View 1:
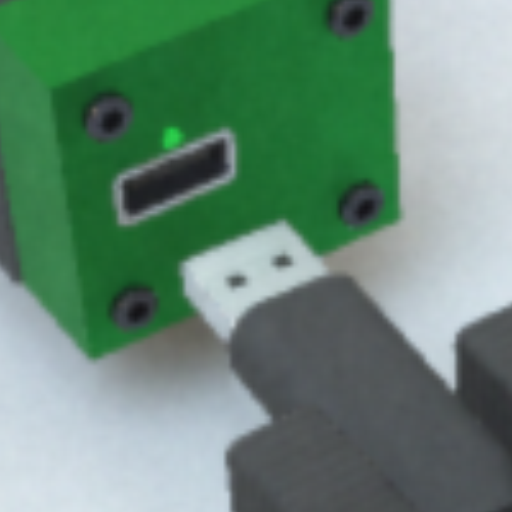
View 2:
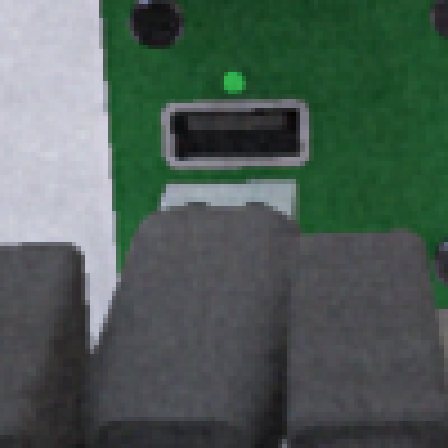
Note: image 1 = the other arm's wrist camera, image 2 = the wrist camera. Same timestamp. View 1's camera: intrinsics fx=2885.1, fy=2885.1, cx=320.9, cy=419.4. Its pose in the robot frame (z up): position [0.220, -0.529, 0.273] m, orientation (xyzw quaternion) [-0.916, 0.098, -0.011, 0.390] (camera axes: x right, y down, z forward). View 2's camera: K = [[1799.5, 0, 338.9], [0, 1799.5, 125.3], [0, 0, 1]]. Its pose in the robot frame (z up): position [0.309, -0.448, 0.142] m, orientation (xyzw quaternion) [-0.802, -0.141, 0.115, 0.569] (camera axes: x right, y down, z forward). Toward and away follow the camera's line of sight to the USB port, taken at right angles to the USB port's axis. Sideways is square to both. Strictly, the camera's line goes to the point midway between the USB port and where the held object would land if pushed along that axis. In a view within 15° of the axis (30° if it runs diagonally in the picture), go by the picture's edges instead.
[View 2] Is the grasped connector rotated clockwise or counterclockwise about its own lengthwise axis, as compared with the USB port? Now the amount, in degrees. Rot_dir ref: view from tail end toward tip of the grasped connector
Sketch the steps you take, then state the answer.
Across its tip, its midline runs from (168, 204) to (297, 203)
Matched to the USB port, that would run from (168, 204) to (297, 203)
So it's rolled about 0°
Answer: 0°

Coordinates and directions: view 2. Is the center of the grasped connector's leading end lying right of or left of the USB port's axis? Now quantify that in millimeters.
right, 0.6 mm

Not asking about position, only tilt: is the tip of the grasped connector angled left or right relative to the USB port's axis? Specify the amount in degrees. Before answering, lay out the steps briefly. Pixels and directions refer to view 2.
Tip at (233, 204)
30 mm back along its center line: (198, 352)
If it were straight, that would be at (214, 347)
The difference has a component of 15.8 px left
At about 13.04 px/mm, that's 15.8 / 13.04 = 1.2 mm
Its tail end leans asin(1.2 / 30) = 2° that way, so its tip points right
Answer: right, 2°

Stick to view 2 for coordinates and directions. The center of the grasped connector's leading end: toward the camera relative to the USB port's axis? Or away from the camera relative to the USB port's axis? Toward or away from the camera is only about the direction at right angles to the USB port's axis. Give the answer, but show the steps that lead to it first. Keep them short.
View 2: tip at (233, 204), USB port at (236, 133)
View 1: tip at (234, 256), USB port at (175, 177)
Let g be the gap along the axis, d the offset away from view 2's camera, and s the offset to the right in view 2
s ≈ 0.6 mm
In view 2 it looks 6.5 mm out along the axis: 0.33 g + 0.94 d = 6.5
In view 1 it looks 9.9 mm out along the axis: 0.72 g + 0.55 d + 0.43 s = 9.9
Solving: g = 11.1 mm, d = 3.0 mm
Answer: away

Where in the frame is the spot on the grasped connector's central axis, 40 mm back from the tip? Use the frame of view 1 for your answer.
(439, 495)

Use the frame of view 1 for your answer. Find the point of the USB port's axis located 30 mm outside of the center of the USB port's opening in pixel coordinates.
(331, 336)

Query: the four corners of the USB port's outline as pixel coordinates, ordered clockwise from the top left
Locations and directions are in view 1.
(120, 181), (226, 135), (229, 173), (125, 220)

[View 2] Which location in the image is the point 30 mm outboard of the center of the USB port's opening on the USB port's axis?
(219, 254)

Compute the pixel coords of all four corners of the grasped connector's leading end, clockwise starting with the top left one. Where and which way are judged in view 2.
(167, 182), (296, 181), (298, 226), (169, 227)

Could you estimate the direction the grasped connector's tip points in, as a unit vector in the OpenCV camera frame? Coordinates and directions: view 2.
[0.03, -0.34, 0.94]

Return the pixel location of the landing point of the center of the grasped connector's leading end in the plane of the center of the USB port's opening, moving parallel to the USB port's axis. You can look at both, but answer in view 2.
(238, 162)

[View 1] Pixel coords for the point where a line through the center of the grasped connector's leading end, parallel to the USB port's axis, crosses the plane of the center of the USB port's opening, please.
(179, 199)

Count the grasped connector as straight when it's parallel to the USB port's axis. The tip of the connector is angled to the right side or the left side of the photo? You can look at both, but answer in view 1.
It is angled to the right side.
